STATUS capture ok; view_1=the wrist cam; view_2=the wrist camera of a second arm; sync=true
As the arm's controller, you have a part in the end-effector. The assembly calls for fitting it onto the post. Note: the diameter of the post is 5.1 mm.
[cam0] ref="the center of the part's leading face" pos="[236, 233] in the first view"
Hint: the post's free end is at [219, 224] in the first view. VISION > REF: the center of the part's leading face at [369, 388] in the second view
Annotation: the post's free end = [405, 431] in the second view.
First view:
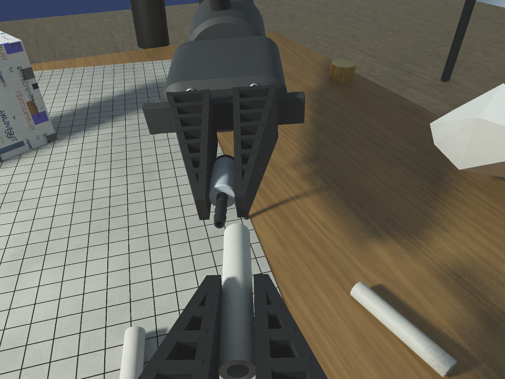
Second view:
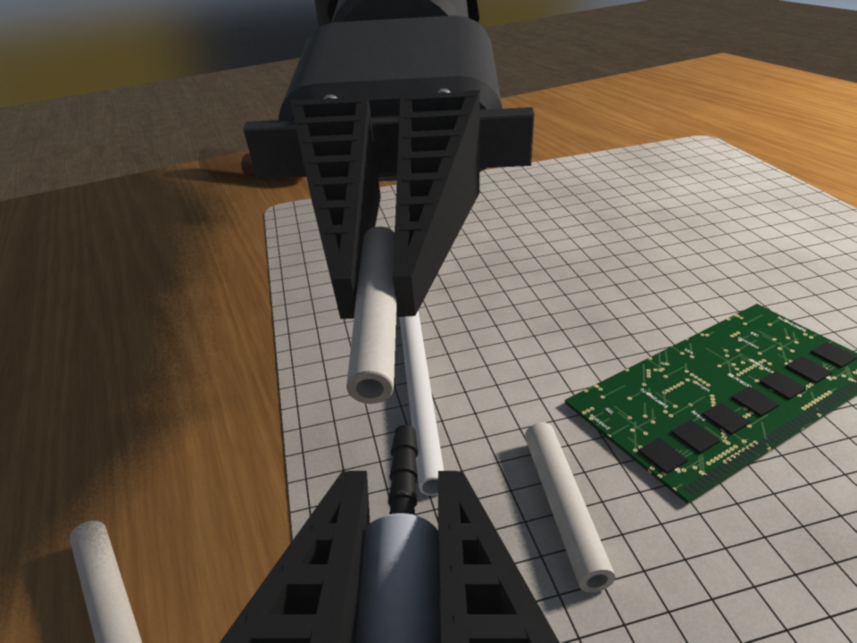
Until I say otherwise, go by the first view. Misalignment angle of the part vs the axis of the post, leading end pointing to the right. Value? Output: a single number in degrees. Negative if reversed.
-2
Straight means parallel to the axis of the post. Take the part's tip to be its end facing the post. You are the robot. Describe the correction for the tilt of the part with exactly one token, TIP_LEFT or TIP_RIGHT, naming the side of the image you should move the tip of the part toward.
TIP_RIGHT
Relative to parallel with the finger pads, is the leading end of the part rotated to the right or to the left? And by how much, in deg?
left, 2°
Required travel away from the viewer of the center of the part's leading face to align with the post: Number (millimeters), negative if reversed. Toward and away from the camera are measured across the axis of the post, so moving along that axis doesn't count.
2.9
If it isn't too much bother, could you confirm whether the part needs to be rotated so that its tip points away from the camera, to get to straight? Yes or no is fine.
Yes
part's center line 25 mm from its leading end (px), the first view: [237, 284]
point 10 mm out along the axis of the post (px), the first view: [217, 239]
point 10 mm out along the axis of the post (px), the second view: [406, 391]
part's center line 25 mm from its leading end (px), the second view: [375, 309]
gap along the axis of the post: 9.1 mm
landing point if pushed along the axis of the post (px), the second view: [366, 425]
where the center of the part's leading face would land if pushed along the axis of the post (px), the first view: [237, 219]
